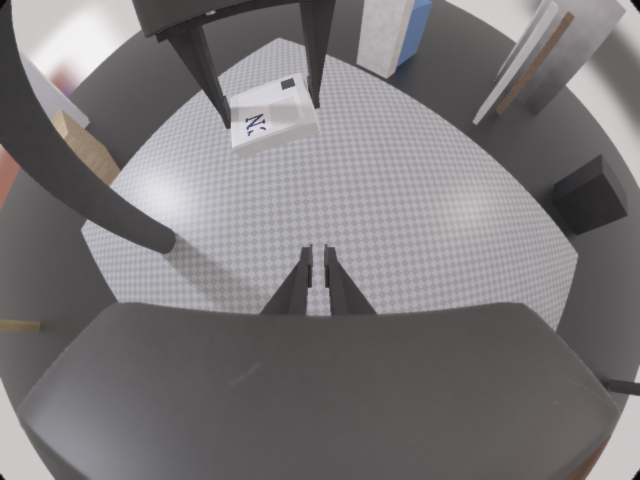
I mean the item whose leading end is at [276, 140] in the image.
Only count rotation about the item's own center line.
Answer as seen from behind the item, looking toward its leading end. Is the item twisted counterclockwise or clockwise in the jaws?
Clockwise

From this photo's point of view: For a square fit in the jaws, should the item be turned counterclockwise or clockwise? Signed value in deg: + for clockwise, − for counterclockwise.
9

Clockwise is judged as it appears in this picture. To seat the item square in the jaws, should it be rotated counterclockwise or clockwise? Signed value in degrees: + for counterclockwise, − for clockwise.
-9

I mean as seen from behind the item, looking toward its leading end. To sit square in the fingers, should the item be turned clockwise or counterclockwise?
Counterclockwise
